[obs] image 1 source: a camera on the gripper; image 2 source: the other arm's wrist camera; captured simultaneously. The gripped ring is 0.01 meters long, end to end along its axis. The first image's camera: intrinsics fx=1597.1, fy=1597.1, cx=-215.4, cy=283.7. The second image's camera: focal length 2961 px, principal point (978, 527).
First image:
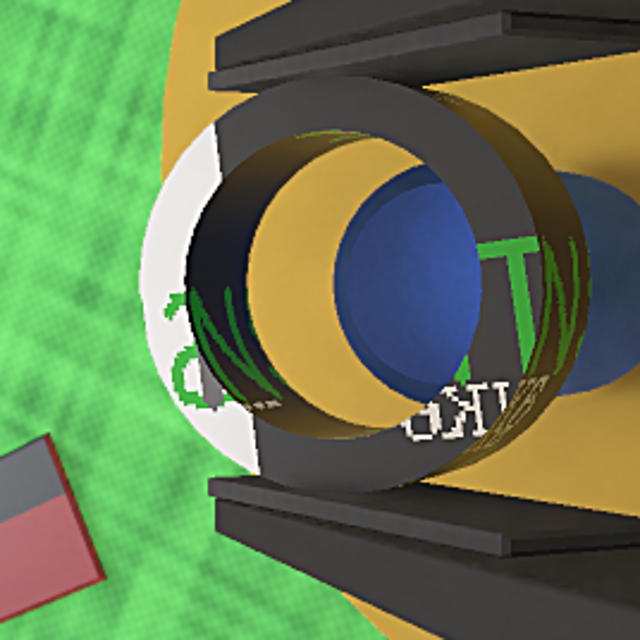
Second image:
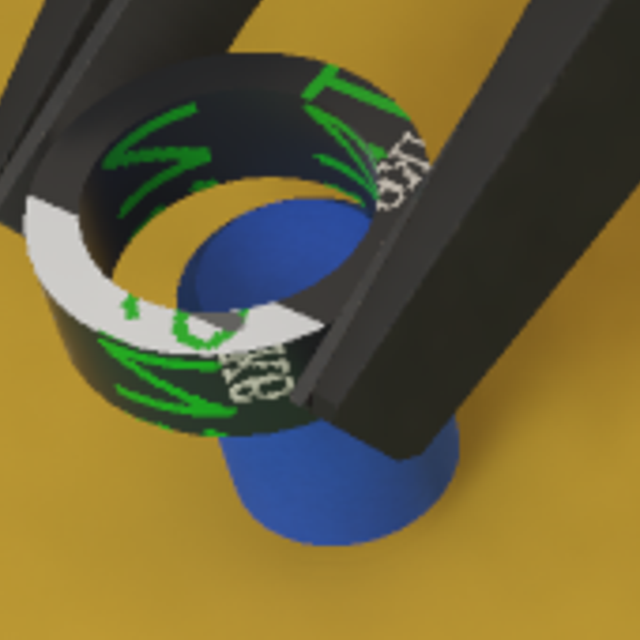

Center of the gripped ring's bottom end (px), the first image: (381, 283)
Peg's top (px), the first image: (444, 283)
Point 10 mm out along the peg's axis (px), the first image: (390, 283)
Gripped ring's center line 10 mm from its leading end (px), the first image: (324, 284)
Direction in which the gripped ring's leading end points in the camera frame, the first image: [0.69, -0.01, 0.73]
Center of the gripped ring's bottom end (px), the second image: (254, 284)
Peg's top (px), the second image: (294, 272)
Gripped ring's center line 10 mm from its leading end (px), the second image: (229, 199)
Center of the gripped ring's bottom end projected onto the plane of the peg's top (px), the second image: (260, 302)
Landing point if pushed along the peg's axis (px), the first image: (393, 283)
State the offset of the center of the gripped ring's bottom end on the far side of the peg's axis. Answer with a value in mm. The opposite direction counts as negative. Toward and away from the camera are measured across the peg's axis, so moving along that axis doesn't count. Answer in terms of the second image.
-2.2
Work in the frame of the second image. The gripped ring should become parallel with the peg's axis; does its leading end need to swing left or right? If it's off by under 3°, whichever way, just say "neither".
neither
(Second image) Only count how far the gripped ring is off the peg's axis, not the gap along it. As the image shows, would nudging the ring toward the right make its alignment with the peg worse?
No
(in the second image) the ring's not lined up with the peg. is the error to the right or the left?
to the left
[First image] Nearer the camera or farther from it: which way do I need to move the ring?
Nearer the camera.
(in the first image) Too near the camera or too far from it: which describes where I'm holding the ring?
Too far from it.
